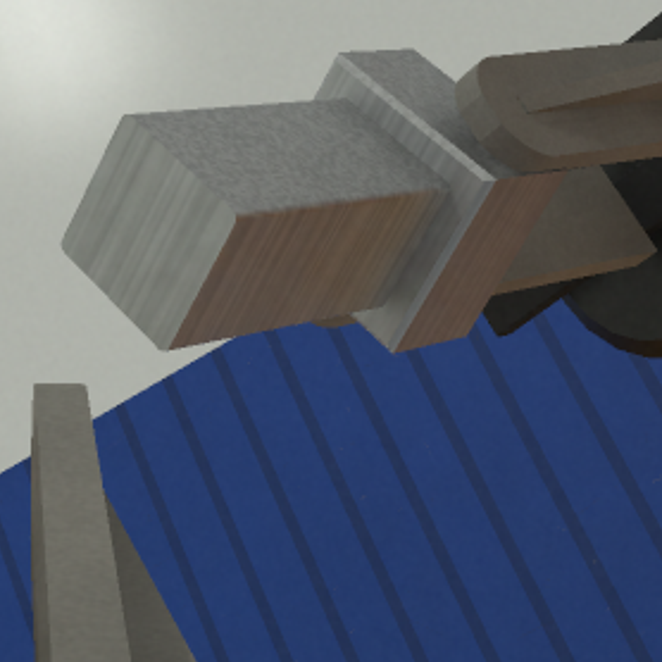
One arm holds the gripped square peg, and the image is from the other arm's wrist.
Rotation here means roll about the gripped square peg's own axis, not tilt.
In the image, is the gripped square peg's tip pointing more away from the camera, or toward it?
Toward

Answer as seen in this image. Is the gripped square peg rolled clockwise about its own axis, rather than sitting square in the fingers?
No

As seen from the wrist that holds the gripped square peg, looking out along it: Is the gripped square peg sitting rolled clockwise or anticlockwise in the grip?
Clockwise

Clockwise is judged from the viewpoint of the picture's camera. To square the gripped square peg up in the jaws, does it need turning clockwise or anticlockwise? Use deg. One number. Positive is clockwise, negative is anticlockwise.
19.9
